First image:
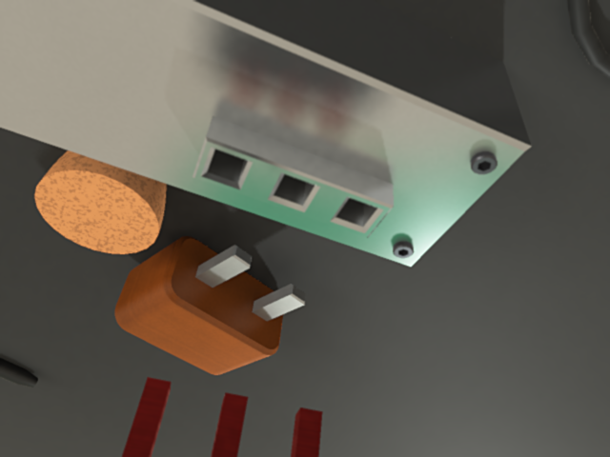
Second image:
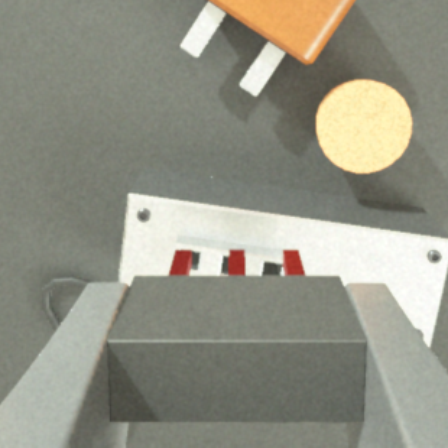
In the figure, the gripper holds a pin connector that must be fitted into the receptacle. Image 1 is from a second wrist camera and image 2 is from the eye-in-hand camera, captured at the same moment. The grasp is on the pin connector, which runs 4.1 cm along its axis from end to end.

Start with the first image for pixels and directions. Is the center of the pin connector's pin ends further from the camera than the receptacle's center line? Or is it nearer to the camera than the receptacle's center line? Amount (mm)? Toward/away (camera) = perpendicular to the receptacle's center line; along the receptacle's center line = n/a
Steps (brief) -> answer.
The first image: leading end at [235, 398], receptacle at [293, 193]
The second image: leading end at [237, 256], receptacle at [230, 267]
Let g be the gap along the axis, d the offset away from the first image's camera, and s the offset to the right in the first image
s ≈ -3.8 mm
In the first image it looks 33.3 mm out along the axis: 0.7 g + 0.71 d + 0.02 s = 33.3
In the second image it looks -2.3 mm out along the axis: 0.46 g - 0.88 d + 0.12 s = -2.3
Solving: g = 29.8 mm, d = 17.7 mm
Final answer: 17.7 mm further
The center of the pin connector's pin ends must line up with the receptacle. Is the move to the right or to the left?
right
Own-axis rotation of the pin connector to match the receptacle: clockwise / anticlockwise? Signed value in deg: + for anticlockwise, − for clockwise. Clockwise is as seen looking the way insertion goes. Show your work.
Across its leading end, its midline runs from [147, 381] to [319, 415]
Matched to the receptacle, that would run from [148, 376] to [315, 419]
So it's rolled about 8° anticlockwise
Final answer: -8
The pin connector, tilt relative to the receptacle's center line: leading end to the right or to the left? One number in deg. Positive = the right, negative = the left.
1
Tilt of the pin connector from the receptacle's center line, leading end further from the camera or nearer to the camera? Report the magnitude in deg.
1° nearer
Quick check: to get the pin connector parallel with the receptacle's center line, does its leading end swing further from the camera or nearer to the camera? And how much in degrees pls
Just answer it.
1° further
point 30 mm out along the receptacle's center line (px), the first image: [269, 352]
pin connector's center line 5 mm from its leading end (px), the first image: [228, 431]
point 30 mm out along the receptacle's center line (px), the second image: [227, 329]
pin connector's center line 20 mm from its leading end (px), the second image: [237, 303]
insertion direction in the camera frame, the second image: [0.01, -0.15, 0.99]
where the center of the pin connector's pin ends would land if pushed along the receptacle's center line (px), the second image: [238, 208]
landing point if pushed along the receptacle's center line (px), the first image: [262, 252]
